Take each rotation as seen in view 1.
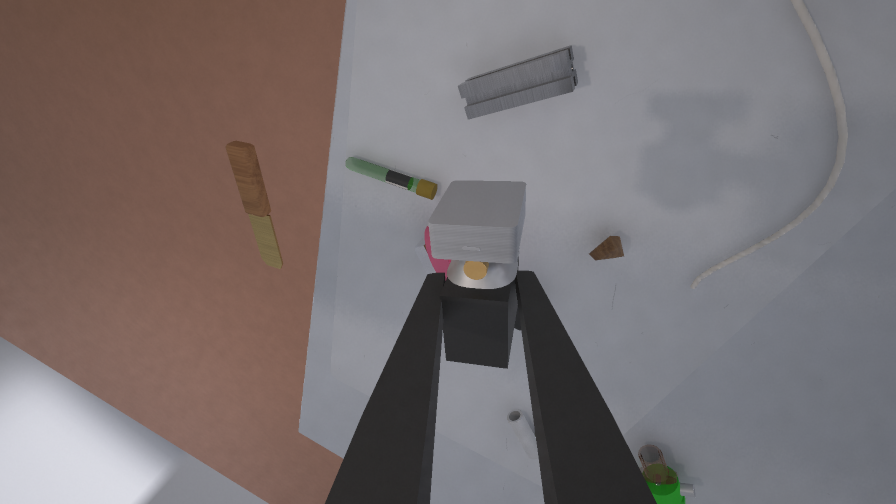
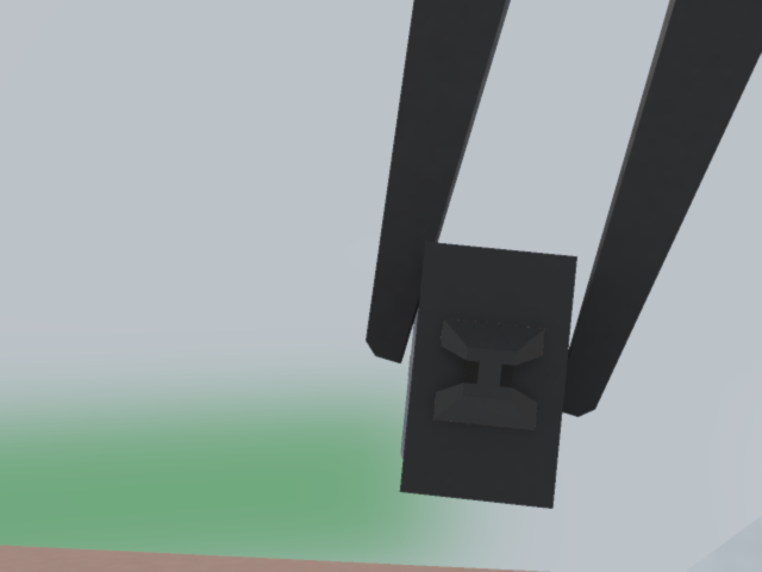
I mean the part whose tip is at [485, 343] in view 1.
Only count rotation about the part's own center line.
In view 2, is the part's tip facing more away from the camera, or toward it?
toward
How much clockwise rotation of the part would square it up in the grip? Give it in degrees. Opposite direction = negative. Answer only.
-11
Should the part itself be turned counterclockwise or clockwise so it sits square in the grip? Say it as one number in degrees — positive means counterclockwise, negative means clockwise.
+11
